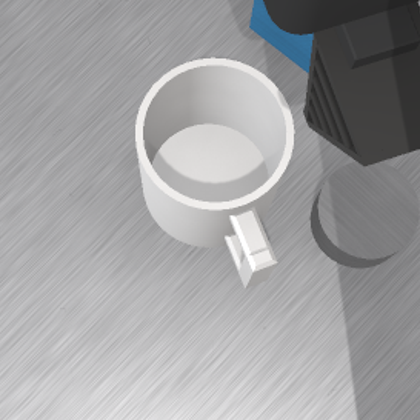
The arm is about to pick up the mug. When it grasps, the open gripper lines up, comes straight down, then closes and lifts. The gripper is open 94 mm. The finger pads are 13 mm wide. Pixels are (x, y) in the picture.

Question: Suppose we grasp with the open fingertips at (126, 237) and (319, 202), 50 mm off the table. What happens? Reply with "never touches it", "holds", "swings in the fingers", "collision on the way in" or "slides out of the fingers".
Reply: holds
